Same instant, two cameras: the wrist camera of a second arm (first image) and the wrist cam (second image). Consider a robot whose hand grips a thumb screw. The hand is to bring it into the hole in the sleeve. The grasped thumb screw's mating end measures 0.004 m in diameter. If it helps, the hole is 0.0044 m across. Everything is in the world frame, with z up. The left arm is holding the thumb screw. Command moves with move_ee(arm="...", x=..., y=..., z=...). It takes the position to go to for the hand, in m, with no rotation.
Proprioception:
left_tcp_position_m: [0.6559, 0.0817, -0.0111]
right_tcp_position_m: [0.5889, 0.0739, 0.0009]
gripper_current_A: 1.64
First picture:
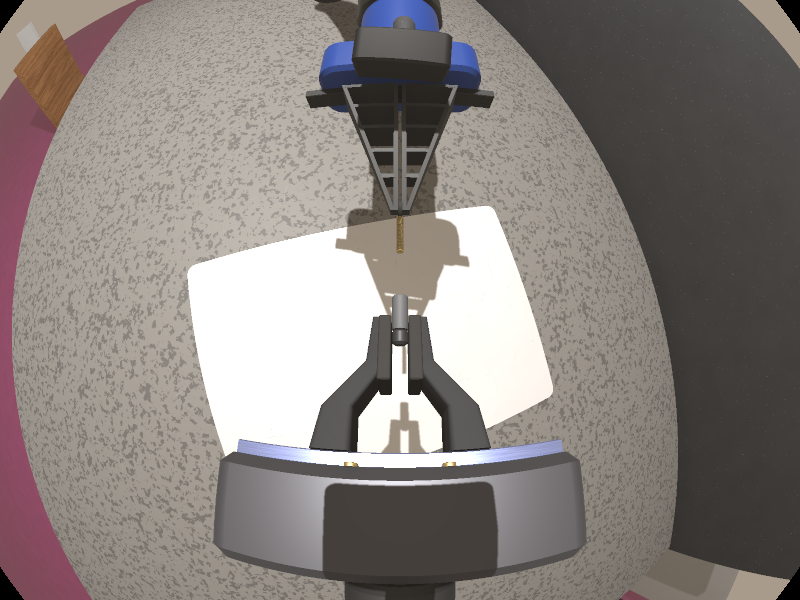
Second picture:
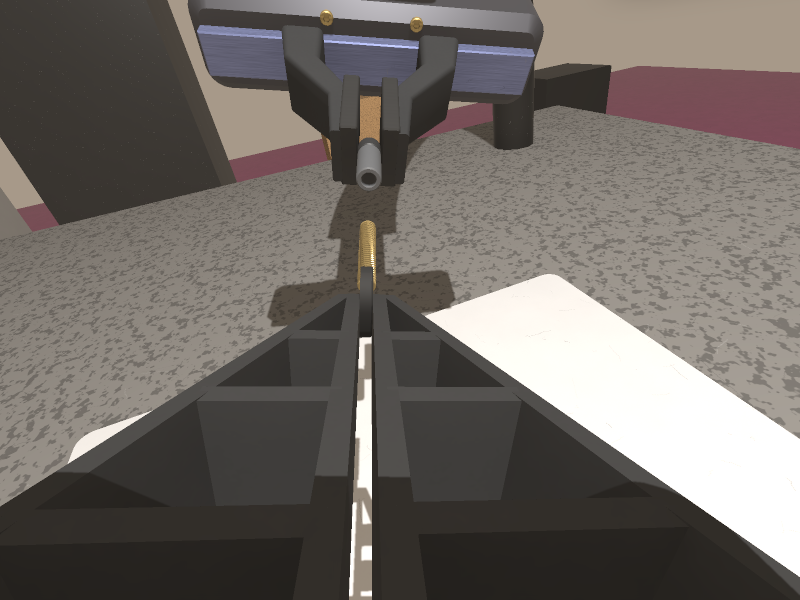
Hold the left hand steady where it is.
move_ee(arm="left", x=0.6559, y=0.0817, z=-0.0111)
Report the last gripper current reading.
1.64 A
